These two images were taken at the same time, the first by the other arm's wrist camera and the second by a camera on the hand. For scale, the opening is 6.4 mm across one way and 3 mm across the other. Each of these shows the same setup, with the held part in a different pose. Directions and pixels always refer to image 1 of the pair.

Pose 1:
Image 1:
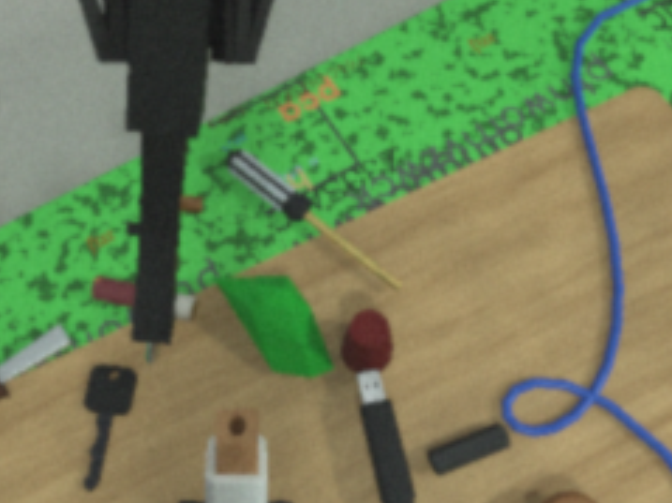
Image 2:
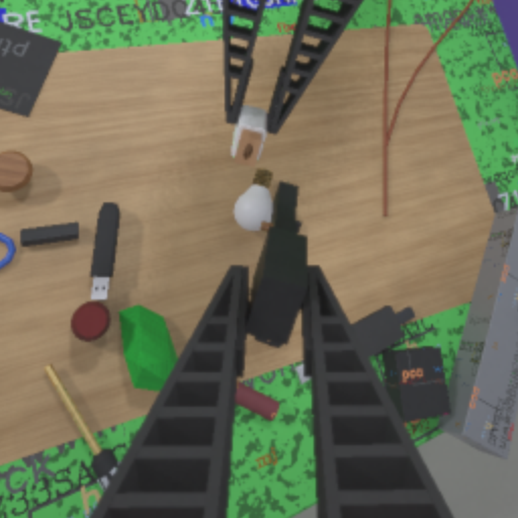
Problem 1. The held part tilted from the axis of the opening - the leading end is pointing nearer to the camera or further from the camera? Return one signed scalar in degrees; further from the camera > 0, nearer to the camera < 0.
+6

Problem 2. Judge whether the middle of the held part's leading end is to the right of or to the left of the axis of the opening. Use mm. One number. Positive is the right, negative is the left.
-14.2

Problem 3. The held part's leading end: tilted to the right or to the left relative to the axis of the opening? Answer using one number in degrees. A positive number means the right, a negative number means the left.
-5

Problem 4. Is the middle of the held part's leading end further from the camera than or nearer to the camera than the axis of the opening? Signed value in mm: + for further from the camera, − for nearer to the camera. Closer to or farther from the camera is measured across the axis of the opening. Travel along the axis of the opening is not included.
+5.3

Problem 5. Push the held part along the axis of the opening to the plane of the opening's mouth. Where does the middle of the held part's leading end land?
x=153, y=410

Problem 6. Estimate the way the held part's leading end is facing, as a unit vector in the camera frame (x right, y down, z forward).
[-0.11, 0.90, 0.41]

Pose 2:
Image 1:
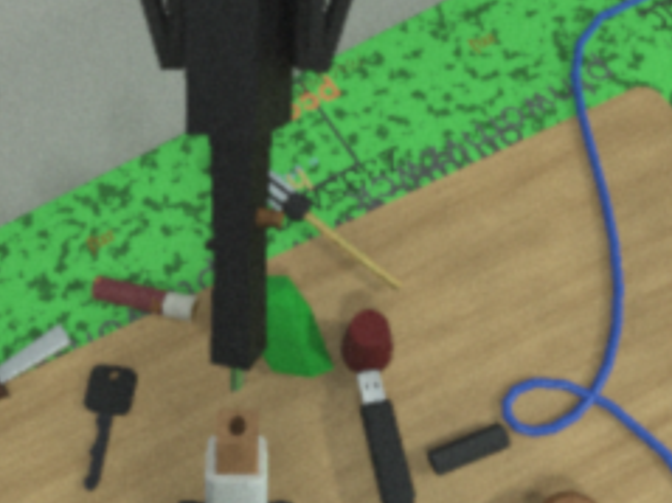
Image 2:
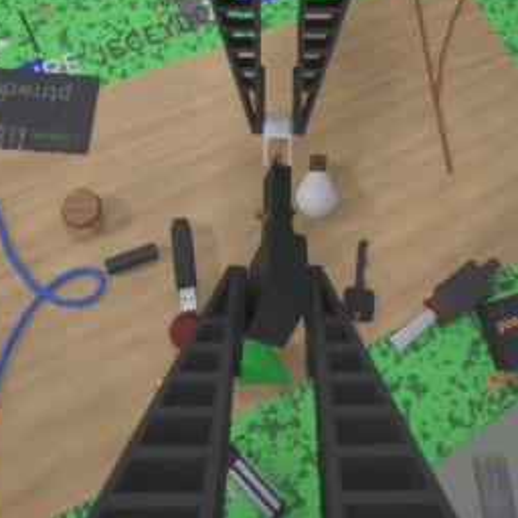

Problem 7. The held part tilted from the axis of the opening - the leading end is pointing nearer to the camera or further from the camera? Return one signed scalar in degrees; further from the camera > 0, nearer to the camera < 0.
0

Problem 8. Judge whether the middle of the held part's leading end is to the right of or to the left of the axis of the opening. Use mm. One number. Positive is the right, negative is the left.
+0.2

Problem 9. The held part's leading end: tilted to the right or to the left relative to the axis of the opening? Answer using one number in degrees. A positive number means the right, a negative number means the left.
0

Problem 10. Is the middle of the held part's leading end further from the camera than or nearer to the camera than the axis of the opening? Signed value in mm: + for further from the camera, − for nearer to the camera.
-4.2

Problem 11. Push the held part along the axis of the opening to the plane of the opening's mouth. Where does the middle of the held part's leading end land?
x=238, y=439

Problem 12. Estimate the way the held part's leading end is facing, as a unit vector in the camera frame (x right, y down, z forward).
[-0.01, 0.94, 0.33]
